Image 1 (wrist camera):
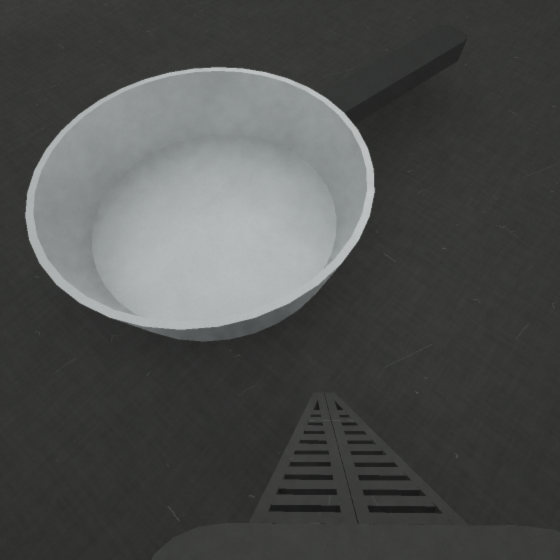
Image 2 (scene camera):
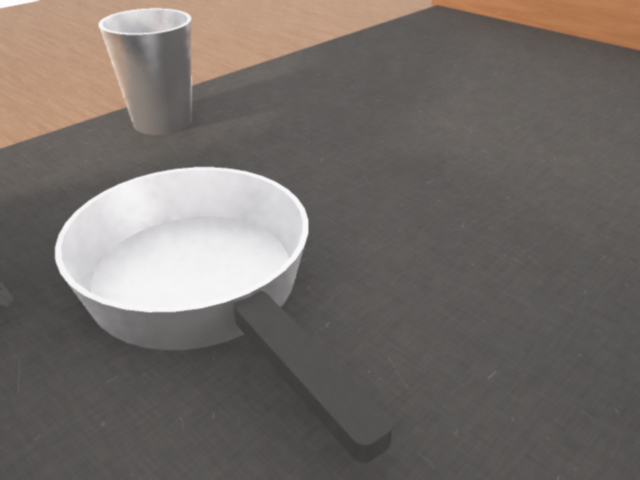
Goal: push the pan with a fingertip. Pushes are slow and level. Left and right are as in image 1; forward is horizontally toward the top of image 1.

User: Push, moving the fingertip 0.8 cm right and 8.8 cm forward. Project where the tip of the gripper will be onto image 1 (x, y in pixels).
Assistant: [330, 229]

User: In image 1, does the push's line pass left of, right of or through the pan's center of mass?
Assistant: Right of it

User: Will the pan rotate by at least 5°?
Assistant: Yes
